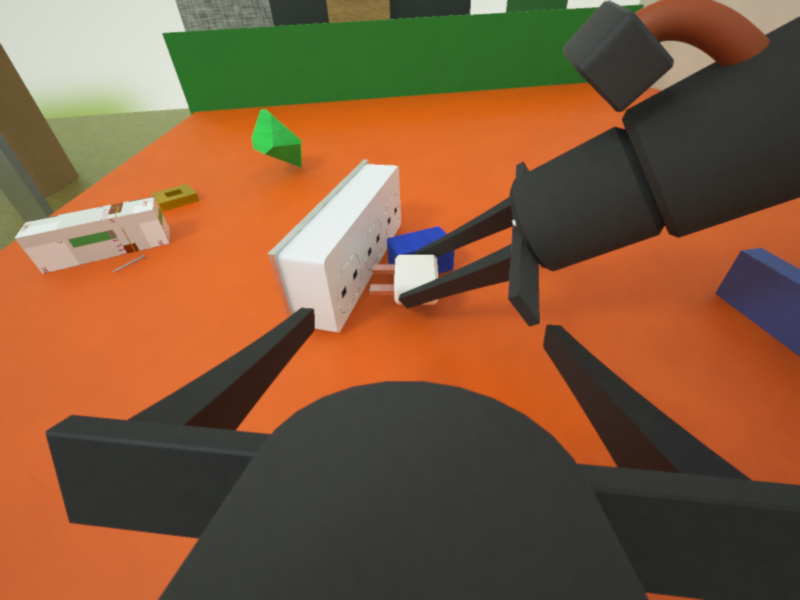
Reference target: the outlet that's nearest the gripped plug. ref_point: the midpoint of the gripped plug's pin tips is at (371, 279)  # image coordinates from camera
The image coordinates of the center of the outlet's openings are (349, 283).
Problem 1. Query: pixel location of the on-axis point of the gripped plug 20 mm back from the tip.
(398, 279)

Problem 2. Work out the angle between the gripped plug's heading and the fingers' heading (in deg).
39

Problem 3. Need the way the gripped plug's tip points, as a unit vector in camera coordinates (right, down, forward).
[-1.00, 0.00, 0.04]

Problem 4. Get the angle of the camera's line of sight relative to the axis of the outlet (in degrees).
69

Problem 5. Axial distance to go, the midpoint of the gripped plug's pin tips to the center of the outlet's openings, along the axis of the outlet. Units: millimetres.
14 mm

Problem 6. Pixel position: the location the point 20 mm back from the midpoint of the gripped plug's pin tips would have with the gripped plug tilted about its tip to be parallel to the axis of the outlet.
(397, 282)

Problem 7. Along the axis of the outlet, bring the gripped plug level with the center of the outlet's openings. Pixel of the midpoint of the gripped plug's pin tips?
(353, 277)

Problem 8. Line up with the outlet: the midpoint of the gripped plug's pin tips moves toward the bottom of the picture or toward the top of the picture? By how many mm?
5 mm down

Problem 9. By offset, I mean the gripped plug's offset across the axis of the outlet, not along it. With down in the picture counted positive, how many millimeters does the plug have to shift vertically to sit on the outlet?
5 mm

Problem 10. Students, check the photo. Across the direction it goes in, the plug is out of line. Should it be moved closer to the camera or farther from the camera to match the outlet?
Closer

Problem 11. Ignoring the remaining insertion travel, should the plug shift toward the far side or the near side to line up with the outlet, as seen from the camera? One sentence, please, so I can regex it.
It should shift toward the near side.

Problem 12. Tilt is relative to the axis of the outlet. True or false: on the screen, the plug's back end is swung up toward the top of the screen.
True

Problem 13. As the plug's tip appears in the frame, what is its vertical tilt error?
Tip tilted down

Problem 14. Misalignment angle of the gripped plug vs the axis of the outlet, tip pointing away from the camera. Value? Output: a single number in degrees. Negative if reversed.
-12

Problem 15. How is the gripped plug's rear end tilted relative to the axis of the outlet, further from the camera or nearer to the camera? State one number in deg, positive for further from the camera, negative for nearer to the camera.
12
